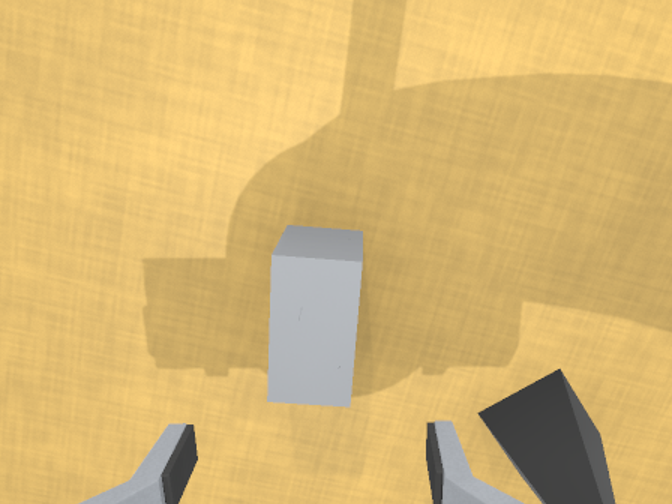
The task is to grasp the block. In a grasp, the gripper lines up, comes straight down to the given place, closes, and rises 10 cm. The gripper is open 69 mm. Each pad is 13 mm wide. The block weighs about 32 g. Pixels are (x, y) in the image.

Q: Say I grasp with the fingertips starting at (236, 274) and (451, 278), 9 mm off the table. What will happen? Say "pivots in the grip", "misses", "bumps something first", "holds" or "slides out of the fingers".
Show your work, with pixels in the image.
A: Way in: clear.
The fingers overlap it by 21 mm from their tips.
Width at the pads: 25 mm
Once gripped, the pads press on it head-on.
Weight: about 32 g
Center of mass: (317, 312), 10 mm horizontally from the middle of where it's gripped
The pads can hold that.
Answer: holds
